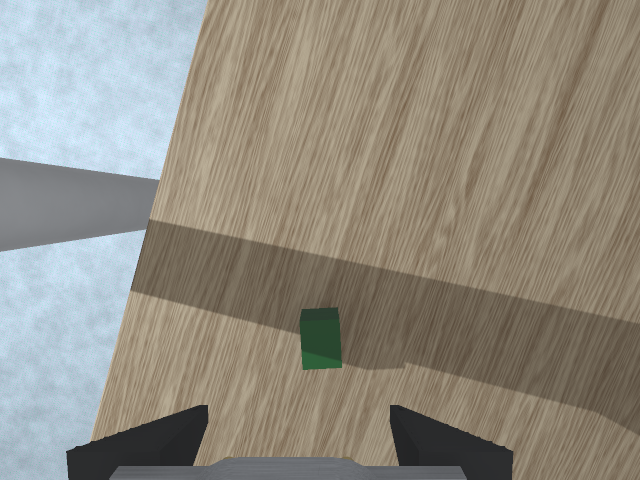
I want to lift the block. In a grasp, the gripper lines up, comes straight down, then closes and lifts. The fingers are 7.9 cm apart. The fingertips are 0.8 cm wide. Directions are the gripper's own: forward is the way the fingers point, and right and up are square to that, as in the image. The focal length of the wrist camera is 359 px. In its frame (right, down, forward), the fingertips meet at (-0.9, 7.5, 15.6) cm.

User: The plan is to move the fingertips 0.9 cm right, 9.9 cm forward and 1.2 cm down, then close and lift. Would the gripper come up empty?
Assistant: Yes.

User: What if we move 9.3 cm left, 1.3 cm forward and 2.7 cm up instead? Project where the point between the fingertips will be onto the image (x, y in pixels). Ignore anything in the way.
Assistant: (101, 341)

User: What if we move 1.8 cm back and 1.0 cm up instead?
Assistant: (295, 417)

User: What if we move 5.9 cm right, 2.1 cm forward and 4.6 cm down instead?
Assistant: (419, 475)
